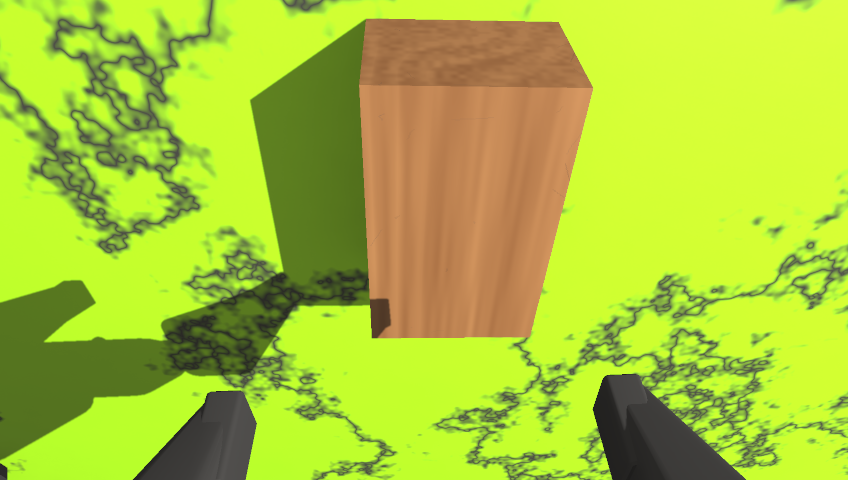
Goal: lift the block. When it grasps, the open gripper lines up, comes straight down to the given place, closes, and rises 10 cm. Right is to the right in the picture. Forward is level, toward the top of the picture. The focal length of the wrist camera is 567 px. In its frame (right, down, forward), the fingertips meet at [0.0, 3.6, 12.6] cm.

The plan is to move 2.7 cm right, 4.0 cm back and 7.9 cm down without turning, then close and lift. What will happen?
A finger hits the block on the way in.

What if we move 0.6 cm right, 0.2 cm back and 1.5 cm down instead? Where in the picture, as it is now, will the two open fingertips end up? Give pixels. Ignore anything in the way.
[290, 356] and [606, 343]

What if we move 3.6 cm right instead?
[413, 402] and [755, 387]

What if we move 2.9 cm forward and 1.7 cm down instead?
[238, 260] and [604, 246]

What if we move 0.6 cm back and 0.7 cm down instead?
[261, 396] and [584, 383]

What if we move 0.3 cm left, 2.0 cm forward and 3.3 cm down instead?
[248, 241] and [566, 228]

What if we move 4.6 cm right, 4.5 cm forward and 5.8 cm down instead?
[447, 92] and [759, 80]

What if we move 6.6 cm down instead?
[292, 213] and [541, 204]

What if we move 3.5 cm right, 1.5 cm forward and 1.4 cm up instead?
[410, 427] and [820, 409]
